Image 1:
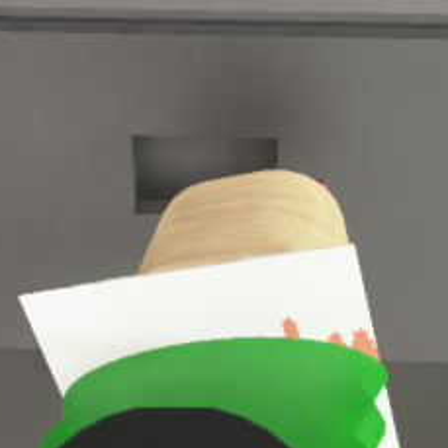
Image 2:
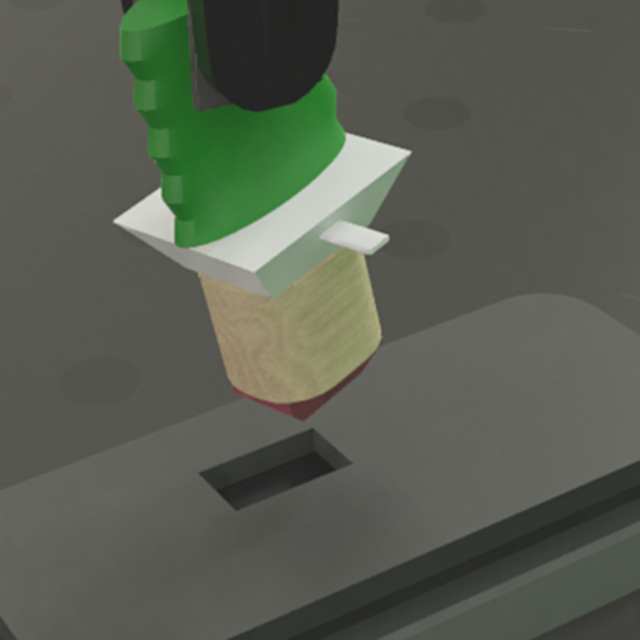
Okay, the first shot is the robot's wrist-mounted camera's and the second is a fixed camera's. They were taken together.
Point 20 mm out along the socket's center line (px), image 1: (199, 244)
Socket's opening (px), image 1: (204, 177)
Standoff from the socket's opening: 12.0 mm
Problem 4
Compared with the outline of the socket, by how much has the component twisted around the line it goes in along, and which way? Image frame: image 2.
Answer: Anticlockwise, 17°.
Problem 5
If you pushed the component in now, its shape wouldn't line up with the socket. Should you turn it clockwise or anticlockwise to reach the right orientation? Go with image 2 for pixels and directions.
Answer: Turn it clockwise.
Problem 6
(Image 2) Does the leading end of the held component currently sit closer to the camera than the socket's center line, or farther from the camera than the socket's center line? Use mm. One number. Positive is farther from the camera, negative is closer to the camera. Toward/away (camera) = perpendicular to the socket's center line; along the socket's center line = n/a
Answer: 3.3
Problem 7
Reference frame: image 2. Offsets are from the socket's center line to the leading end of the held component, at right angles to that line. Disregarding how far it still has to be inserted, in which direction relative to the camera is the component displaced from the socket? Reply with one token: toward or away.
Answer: away
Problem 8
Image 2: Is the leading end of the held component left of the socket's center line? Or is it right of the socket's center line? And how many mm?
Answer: Right, 7.4 mm
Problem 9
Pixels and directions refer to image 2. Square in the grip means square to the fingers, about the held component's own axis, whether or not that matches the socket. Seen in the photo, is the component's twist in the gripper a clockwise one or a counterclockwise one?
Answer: It's a counterclockwise twist.
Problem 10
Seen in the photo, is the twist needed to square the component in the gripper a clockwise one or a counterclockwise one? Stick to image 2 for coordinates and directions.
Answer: It's a clockwise twist.
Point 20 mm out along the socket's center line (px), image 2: (263, 362)
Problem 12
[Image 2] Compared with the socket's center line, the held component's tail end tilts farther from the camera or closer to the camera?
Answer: Closer
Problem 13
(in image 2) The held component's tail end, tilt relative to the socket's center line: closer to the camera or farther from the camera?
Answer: Closer
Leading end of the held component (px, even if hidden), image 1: (260, 219)
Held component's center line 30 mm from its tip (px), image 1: (227, 346)
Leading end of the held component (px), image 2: (314, 389)
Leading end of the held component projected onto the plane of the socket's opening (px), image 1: (258, 180)
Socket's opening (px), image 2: (275, 468)
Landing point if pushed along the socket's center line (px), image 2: (320, 451)
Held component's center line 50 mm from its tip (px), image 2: (244, 117)
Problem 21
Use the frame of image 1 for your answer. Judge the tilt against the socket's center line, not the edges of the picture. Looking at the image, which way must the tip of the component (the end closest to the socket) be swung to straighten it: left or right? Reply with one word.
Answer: left
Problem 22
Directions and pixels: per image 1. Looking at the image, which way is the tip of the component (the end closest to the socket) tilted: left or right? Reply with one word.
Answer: right
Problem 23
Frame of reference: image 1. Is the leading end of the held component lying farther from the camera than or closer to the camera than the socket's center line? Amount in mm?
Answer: Farther, 0.5 mm
